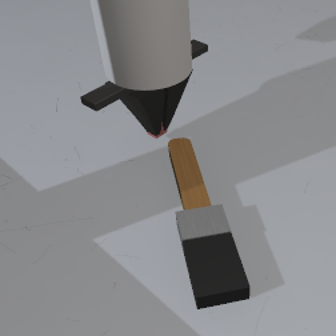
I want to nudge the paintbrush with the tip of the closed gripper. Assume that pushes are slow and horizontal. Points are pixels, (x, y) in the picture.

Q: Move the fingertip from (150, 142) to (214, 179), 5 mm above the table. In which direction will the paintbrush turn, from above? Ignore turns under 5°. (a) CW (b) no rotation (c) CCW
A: a
